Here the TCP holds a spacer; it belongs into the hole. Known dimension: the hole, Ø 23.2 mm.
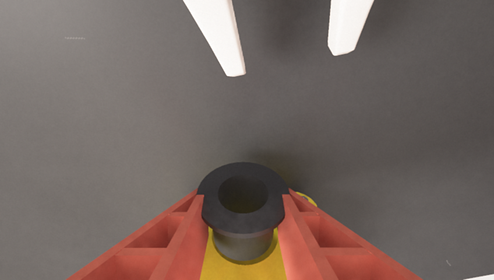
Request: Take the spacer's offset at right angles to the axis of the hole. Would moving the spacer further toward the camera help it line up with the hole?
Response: No

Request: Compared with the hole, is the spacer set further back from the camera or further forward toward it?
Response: Further forward
